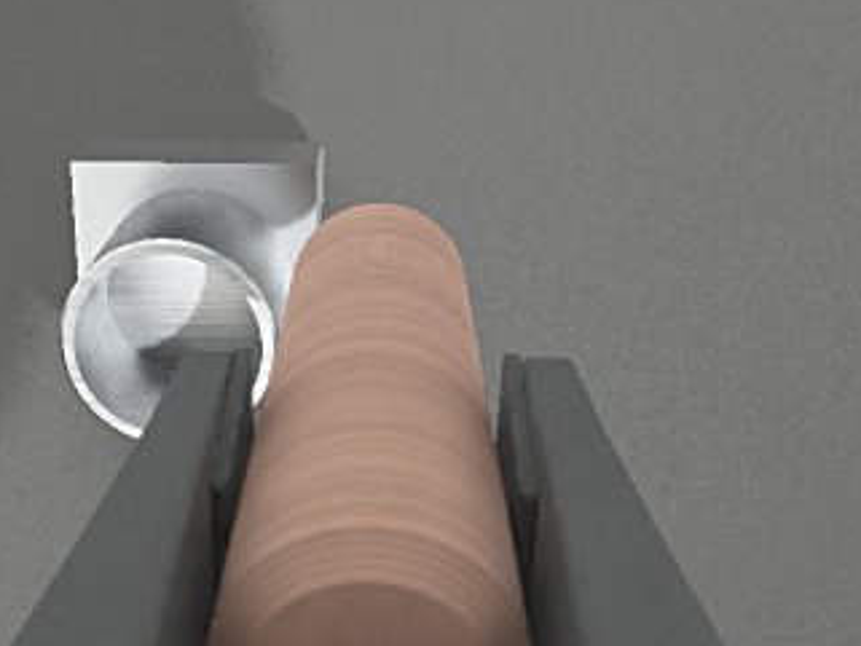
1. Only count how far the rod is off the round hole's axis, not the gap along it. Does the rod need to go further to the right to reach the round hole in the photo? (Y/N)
N

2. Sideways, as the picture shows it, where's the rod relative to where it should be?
Too far right

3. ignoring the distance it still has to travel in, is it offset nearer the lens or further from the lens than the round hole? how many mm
nearer the lens, 14.8 mm

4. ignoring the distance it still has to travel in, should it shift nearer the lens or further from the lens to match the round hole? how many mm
further from the lens, 14.8 mm

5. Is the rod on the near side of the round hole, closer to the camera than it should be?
Yes
